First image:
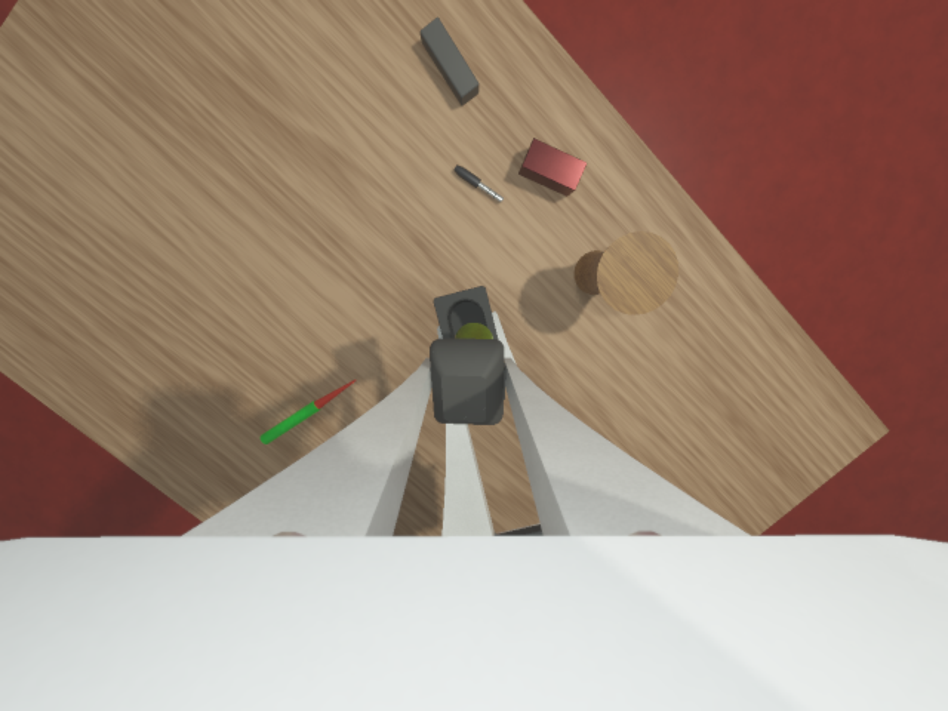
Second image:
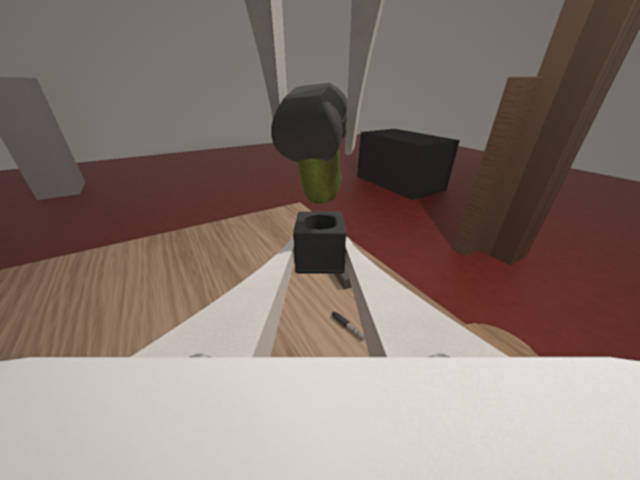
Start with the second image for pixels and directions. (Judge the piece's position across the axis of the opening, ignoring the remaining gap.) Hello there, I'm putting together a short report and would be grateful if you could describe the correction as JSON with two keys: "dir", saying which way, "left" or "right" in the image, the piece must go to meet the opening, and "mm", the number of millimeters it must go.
{"dir": "left", "mm": 2.4}
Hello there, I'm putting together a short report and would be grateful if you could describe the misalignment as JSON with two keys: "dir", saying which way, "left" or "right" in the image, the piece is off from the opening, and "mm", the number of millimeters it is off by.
{"dir": "right", "mm": 2.4}
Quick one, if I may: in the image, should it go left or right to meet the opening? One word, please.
left
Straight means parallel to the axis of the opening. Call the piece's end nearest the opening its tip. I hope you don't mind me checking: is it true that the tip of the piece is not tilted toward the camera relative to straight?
Yes
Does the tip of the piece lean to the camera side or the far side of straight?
It leans to the far side, by 19°.
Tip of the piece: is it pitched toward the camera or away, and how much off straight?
Away, 19°
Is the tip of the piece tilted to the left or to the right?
The tip is tilted to the right.
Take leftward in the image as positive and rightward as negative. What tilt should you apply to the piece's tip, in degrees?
8°
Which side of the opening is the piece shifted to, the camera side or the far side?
The camera side, 10.1 mm.
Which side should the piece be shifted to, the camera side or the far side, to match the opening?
The far side, 10.1 mm.
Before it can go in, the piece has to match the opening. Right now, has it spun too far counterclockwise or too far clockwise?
clockwise
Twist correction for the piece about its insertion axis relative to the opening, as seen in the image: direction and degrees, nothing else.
counterclockwise 14°
